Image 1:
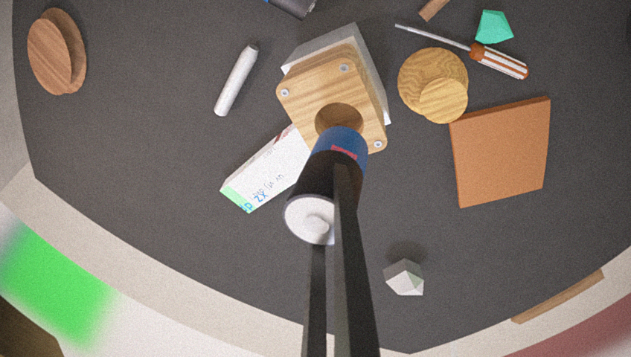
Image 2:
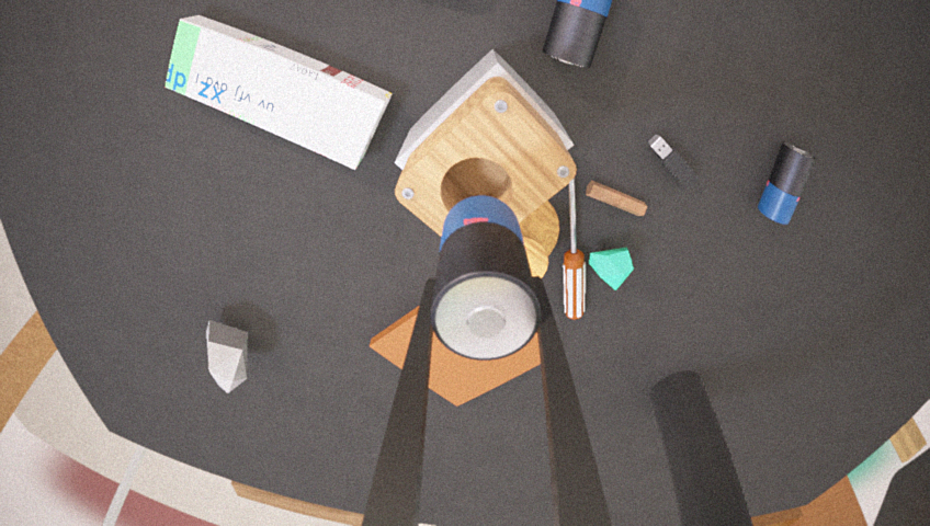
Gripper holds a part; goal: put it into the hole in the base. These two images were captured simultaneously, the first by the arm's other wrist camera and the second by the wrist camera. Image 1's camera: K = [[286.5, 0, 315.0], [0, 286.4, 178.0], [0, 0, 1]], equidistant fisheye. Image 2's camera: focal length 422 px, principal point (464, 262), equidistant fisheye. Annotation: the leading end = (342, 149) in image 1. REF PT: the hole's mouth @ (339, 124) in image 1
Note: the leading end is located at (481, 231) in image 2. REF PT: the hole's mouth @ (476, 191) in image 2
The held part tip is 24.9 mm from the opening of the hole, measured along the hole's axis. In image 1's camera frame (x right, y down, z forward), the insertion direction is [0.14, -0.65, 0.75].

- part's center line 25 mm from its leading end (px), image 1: (331, 180)
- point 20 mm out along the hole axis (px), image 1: (335, 144)
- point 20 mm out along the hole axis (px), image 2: (476, 216)
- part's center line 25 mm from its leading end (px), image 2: (483, 268)
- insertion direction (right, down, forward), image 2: [0.03, -0.58, 0.81]
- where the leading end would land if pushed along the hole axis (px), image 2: (480, 198)
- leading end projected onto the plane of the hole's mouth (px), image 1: (345, 124)

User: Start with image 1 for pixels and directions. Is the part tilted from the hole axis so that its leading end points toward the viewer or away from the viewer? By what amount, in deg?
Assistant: 2 degrees away

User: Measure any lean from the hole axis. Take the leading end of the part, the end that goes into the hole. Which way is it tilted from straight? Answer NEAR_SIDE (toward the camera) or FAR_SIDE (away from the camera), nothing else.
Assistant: FAR_SIDE

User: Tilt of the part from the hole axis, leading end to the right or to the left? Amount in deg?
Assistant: 6 degrees right

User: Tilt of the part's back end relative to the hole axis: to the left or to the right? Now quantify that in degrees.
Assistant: 6 degrees left

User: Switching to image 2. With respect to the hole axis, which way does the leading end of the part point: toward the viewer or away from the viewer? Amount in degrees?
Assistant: 7 degrees away

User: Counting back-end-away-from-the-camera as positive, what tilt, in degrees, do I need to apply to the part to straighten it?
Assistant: 7 degrees
